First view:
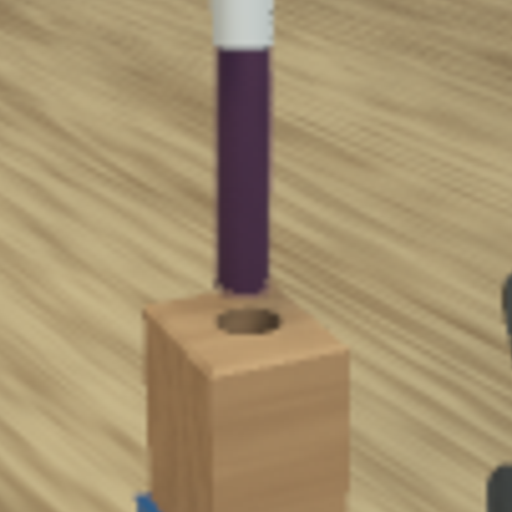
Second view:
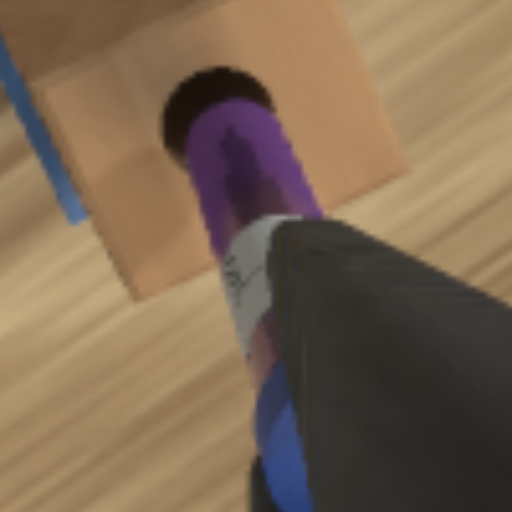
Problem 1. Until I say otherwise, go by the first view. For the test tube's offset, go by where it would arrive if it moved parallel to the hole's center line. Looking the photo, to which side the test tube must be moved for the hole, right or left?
Right
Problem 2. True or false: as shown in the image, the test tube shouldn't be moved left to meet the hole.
True
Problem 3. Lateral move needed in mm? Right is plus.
0.9 mm
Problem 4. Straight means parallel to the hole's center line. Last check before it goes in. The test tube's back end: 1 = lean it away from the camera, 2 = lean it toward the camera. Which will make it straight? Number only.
2
